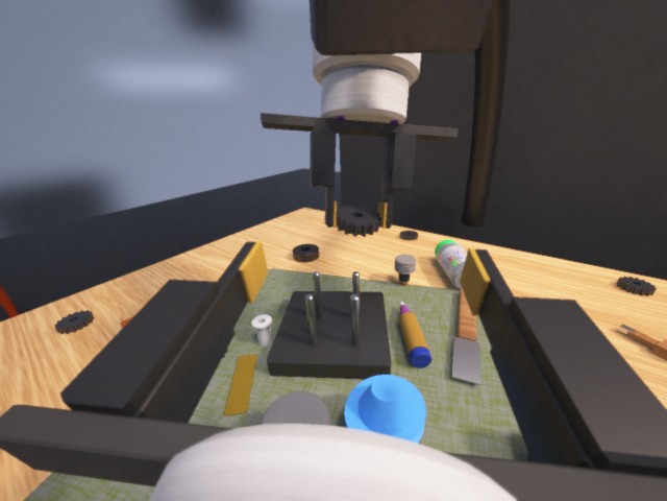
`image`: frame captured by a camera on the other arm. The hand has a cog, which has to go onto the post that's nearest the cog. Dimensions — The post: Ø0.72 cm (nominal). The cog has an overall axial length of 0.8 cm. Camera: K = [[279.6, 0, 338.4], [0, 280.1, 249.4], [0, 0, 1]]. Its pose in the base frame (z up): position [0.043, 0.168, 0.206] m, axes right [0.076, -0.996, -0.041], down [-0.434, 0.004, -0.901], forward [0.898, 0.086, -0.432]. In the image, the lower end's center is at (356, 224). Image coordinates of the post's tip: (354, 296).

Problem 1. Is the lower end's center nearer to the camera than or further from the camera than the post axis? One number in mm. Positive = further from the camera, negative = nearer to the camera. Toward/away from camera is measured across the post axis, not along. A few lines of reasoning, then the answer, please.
Lower end at (356, 224), post at (354, 296)
Gap along the axis ≈ 64.9 mm
Pushed straight on, it lands at (357, 298)
Its miss has a component of 2.9 px nearer to the camera
Scale that way ≈ 0.71 px/mm
Offset = 2.9 / 0.71 = 4.1 mm
=> -4.1

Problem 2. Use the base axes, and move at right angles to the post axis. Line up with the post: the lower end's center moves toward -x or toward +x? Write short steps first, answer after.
Move to the right ≈ -1.9 mm, along [0.03, -1.00, 0.00]
Move further from the camera ≈ 4.0 mm, along [1.00, 0.03, 0.00]
x: -1.9 × 0.03 + 4.0 × 1.0 = 3.9 mm
=> +x

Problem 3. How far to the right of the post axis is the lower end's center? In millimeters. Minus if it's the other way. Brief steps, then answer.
Lower end at (356, 224), post at (354, 296)
Gap along the axis ≈ 64.9 mm
Pushed straight on, it lands at (357, 298)
Its miss has a component of 2.3 px to the right
Scale that way ≈ 1.21 px/mm
Offset = 2.3 / 1.21 = 1.9 mm
=> 1.9

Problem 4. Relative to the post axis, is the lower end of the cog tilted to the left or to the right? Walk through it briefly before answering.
Lower end at (356, 224)
10 mm back along its center line: (358, 212)
If it were straight, that would be at (355, 211)
The difference has a component of 2.1 px to the right
At about 1.42 px/mm, that's 2.1 / 1.42 = 1.5 mm
Its back end leans asin(1.5 / 10) = 9° that way, so its lower end points to the left
=> Left

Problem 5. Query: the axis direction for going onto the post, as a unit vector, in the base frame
[0.00, 0.00, -1.00]

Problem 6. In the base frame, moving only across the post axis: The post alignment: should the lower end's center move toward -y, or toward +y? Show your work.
Move to the right ≈ -1.9 mm, along [0.03, -1.00, 0.00]
Move further from the camera ≈ 4.0 mm, along [1.00, 0.03, 0.00]
y: -1.9 × -1.0 + 4.0 × 0.03 = 2.0 mm
=> +y

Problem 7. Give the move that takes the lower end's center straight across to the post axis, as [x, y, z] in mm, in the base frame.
[4.0, 2.0, 0.0]

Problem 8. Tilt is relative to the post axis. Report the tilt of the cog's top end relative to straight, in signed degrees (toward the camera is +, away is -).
+8°

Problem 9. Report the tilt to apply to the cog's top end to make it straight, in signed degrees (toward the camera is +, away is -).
-8°

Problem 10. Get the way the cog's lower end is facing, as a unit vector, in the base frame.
[0.14, 0.15, -0.98]
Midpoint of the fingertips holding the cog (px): (357, 226)
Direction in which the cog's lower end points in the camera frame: [-0.10, 0.82, 0.56]
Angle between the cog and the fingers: 23 degrees
